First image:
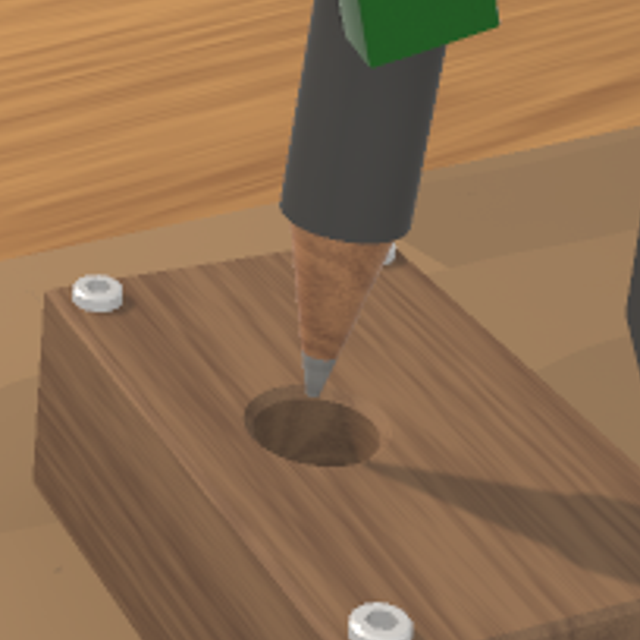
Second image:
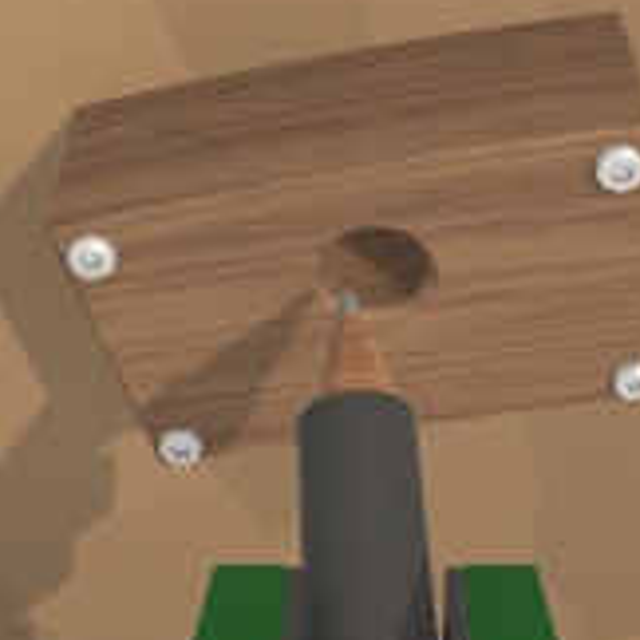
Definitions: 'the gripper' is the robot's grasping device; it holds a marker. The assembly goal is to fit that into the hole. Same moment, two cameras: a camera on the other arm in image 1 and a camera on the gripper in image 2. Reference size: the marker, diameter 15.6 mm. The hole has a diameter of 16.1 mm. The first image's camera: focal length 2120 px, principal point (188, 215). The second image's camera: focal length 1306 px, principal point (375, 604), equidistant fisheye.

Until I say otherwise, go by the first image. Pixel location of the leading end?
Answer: (312, 394)

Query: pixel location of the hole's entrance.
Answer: (317, 424)

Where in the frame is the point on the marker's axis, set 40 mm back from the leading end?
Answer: (368, 88)

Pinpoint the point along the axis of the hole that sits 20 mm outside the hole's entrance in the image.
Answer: (336, 284)

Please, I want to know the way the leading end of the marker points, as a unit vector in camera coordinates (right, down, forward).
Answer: [-0.14, 0.90, 0.41]

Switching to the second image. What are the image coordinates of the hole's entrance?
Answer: (374, 275)

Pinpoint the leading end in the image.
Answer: (347, 294)

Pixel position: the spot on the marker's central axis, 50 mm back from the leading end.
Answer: (368, 598)

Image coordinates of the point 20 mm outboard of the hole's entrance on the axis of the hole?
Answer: (377, 372)

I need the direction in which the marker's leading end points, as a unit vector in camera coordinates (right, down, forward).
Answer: [-0.06, -0.86, 0.51]

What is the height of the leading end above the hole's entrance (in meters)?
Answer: 0.0071 m

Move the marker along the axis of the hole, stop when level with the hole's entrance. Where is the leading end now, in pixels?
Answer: (346, 262)

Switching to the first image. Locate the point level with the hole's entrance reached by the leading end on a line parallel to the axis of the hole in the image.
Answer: (306, 443)

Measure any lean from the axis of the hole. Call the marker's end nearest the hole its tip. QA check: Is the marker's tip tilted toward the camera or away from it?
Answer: The tip is tilted 3° toward the camera.

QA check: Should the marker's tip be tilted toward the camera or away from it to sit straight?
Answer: The tip should be tilted 3° away from the camera.

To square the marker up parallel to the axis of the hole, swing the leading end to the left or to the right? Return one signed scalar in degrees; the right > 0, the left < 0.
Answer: 3

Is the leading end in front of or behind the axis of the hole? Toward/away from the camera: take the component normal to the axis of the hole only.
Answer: In front

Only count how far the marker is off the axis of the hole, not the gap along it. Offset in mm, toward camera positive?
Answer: 4.7 mm
